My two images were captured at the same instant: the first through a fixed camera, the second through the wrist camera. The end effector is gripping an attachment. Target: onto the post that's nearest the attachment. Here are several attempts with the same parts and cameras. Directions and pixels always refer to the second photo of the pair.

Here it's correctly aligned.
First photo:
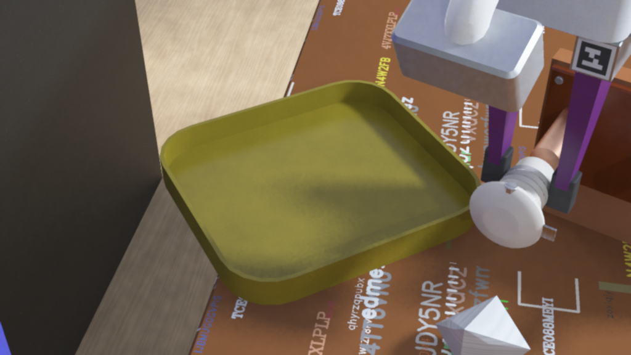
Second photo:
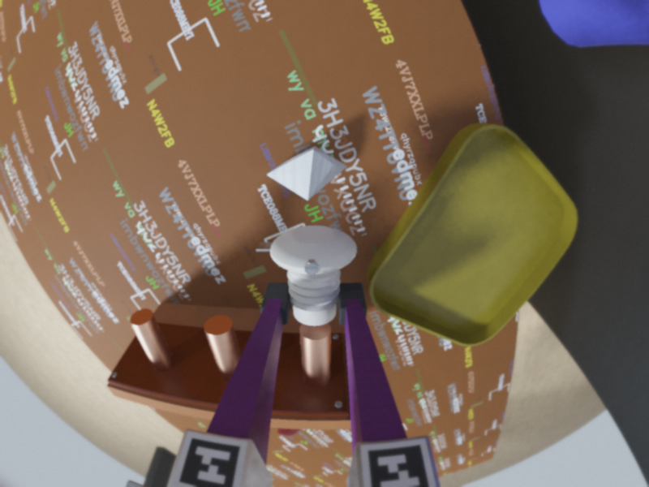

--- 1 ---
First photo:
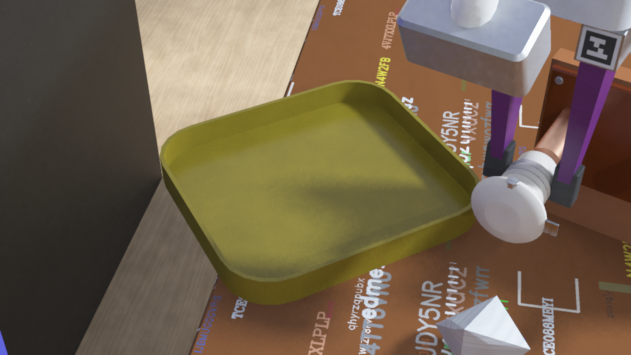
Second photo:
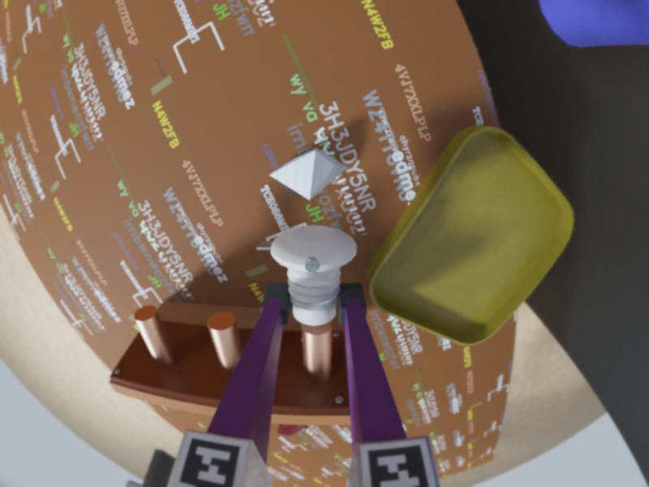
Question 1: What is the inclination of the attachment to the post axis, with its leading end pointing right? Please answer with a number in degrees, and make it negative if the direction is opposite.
0

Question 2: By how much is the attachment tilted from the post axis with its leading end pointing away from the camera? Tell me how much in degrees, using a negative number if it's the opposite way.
-1

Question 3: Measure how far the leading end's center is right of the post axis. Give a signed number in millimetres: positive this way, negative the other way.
-0.9

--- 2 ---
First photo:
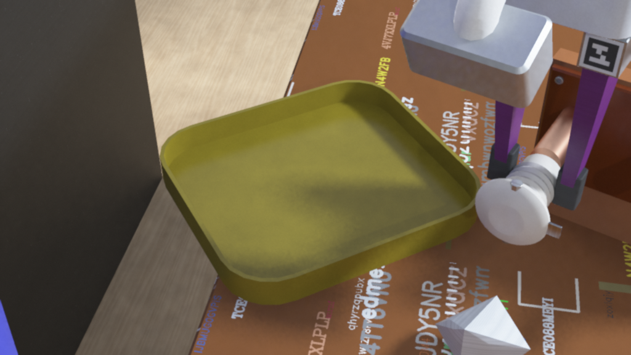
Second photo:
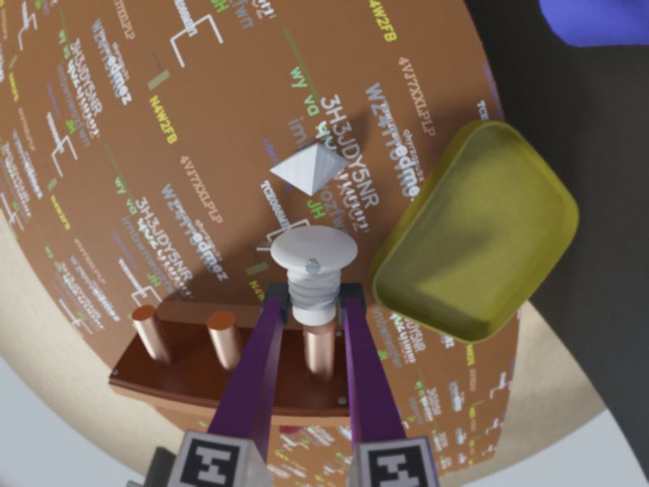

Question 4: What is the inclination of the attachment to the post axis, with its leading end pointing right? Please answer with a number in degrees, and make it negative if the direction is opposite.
-1

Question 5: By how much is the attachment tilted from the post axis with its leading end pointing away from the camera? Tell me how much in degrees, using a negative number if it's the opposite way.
0

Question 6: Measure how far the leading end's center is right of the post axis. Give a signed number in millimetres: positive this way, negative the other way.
-2.2
